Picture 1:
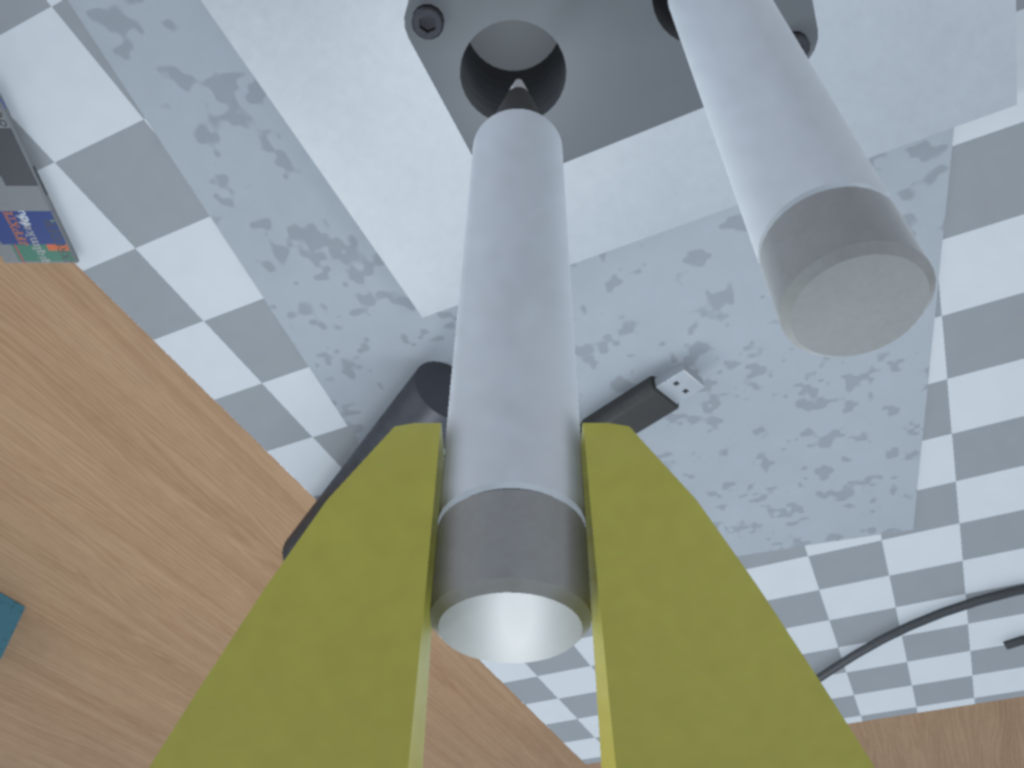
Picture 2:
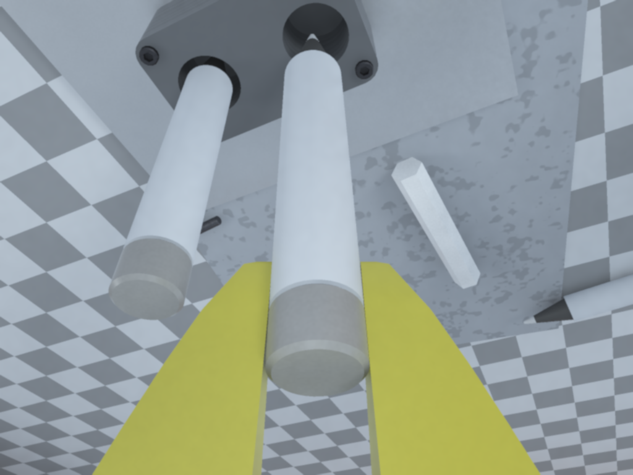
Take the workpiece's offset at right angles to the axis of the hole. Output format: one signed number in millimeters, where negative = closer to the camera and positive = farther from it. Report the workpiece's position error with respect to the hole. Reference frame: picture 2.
-1.1

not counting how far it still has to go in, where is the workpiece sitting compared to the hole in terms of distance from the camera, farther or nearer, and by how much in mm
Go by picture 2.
nearer, 1.1 mm

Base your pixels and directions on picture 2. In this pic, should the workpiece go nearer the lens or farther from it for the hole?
Farther

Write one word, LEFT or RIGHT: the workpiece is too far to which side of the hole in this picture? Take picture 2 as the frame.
LEFT
